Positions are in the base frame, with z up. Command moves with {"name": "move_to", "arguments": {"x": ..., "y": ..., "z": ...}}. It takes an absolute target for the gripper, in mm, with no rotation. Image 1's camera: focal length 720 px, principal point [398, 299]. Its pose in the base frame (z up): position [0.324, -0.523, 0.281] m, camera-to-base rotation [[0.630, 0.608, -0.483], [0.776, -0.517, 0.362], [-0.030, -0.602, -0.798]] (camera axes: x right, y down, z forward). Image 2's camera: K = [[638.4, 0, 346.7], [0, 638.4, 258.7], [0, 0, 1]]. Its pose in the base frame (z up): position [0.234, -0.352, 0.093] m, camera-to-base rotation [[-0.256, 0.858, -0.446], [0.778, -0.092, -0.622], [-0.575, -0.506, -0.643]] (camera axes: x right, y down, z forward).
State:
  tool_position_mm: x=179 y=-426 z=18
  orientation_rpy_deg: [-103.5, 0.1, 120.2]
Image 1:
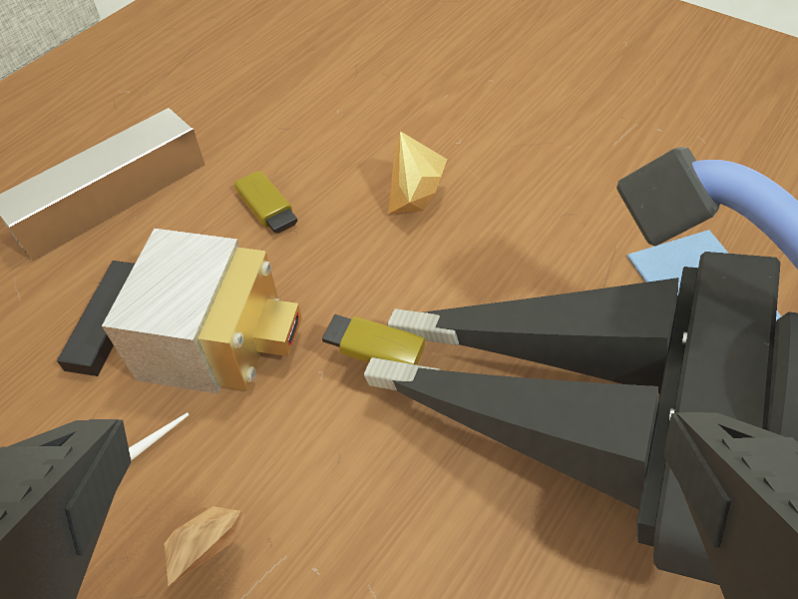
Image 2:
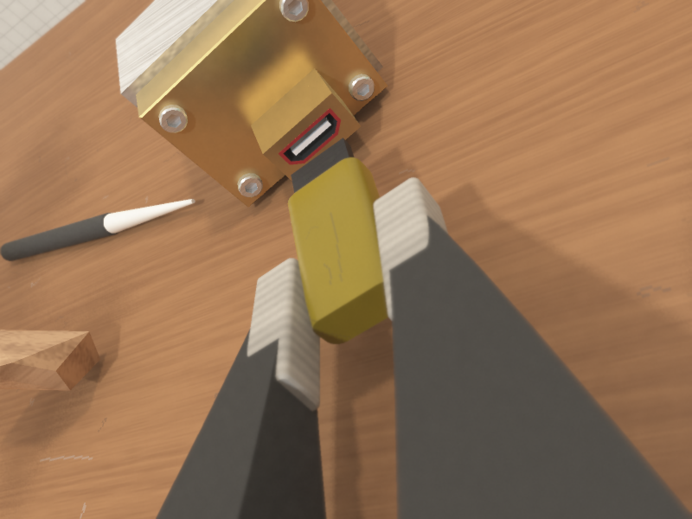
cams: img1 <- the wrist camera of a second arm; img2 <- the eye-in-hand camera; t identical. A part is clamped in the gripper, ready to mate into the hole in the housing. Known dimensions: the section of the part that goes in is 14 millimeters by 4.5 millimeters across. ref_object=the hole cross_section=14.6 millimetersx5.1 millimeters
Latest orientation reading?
[-103.5, 0.1, 120.2]
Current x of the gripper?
179
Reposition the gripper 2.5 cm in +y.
{"name": "move_to", "arguments": {"x": 179, "y": -401, "z": 18}}
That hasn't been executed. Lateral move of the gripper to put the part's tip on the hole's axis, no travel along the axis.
{"name": "move_to", "arguments": {"x": 179, "y": -426, "z": 14}}
